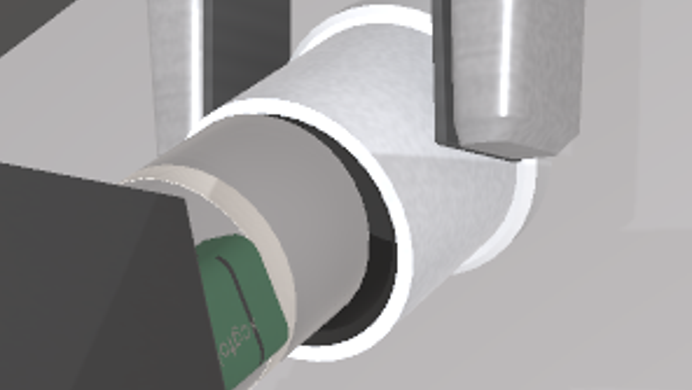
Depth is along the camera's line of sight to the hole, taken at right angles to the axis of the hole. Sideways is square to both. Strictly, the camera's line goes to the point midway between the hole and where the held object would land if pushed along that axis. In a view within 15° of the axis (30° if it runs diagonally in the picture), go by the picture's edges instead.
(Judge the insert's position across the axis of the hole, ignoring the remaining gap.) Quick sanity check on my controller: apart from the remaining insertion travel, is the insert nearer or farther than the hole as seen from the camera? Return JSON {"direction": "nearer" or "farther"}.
{"direction": "nearer"}
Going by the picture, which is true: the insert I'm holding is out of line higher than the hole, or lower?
higher
